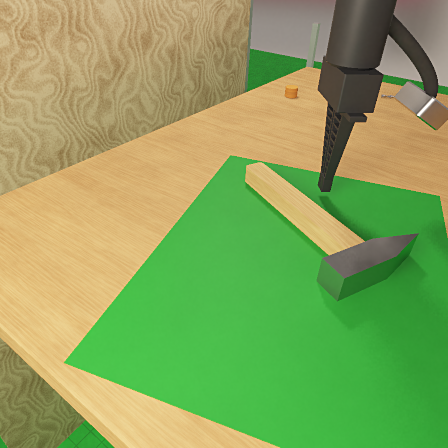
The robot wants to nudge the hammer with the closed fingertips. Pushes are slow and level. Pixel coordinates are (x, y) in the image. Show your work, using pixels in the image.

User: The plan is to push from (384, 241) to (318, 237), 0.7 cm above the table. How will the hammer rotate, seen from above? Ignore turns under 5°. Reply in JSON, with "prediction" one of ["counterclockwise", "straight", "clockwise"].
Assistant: Center of mass: (357, 257)
Looking along the push, its line passes 3.7 cm right of the center of mass.
Pushing on the right turns it counterclockwise.
Answer: {"prediction": "counterclockwise"}
